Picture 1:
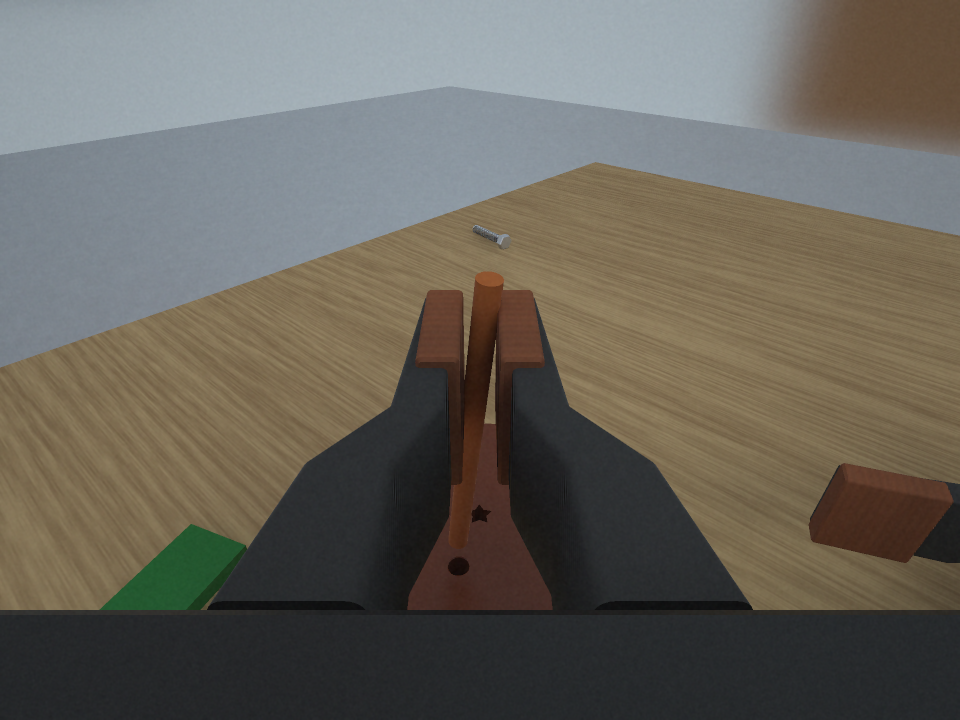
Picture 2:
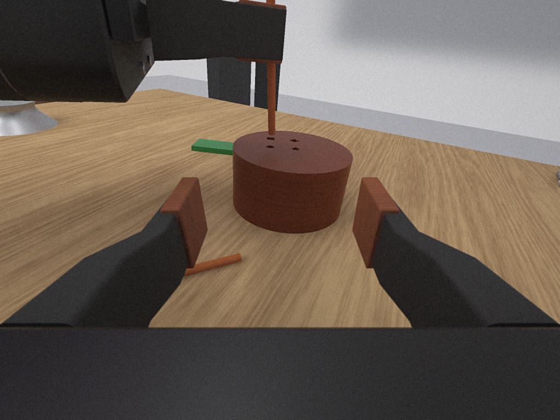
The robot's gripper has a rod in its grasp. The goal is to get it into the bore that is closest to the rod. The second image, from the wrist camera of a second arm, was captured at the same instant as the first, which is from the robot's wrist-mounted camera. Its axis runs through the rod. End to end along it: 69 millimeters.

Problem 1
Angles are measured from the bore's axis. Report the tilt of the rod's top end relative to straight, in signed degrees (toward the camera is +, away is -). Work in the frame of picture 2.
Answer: +7°
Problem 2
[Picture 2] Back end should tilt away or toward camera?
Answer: away
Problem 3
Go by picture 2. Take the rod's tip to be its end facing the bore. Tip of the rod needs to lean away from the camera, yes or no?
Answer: No
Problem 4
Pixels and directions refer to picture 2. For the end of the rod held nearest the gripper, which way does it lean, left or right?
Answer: left
